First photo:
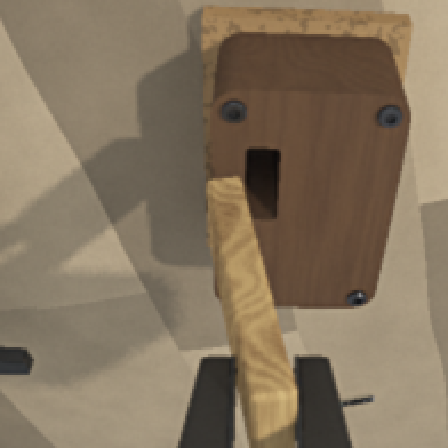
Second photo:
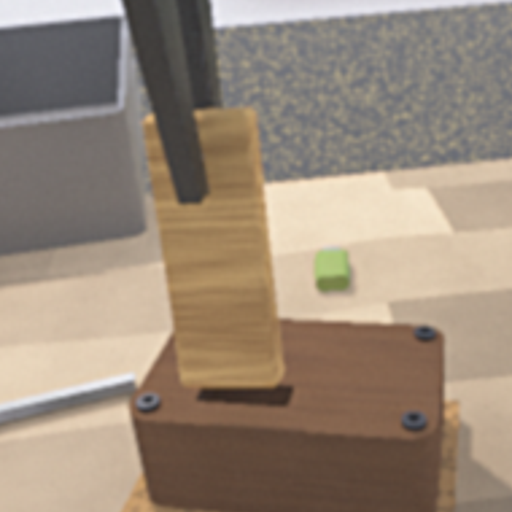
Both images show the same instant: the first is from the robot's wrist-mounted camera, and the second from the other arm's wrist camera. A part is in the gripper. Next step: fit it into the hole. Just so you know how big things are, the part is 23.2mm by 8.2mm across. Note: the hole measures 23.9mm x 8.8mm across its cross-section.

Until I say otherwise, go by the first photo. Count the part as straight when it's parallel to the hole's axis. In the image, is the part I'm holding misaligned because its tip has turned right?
No
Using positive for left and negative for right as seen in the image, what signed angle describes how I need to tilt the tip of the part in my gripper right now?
-10°
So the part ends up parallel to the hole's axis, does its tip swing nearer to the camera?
Yes
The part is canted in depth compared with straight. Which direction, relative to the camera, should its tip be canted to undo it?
Toward the camera
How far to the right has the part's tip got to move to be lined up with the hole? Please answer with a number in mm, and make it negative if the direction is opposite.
8.8
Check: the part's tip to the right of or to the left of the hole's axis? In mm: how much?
Left, 8.8 mm
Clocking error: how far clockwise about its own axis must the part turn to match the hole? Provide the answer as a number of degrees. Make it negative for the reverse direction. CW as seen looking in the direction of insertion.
2
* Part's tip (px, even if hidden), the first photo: (225, 214)
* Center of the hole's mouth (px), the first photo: (261, 185)
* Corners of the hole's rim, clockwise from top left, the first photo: (245, 147), (281, 148), (277, 220), (243, 219)
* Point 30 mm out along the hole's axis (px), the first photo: (260, 273)
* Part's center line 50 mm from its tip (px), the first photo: (262, 380)
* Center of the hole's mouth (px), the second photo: (245, 393)
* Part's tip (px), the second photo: (233, 381)
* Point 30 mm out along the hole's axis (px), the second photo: (231, 289)
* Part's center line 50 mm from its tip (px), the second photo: (206, 170)
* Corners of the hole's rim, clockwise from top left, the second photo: (204, 379), (295, 385), (288, 407), (193, 401)
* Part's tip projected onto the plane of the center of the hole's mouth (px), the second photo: (238, 416)
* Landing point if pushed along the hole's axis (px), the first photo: (226, 186)
